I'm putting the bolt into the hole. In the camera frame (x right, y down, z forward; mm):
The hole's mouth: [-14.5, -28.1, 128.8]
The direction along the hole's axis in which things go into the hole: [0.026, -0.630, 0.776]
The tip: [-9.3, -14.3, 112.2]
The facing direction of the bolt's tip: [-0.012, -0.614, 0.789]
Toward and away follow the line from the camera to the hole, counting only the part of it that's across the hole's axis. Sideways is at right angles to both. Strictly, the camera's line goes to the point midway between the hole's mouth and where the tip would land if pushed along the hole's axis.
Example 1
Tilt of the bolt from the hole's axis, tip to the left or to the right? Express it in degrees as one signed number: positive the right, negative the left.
-1.8
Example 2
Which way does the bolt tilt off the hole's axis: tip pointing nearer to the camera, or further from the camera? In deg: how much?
Further, 1.7 degrees
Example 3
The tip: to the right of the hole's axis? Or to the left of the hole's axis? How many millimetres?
Right, 6 mm
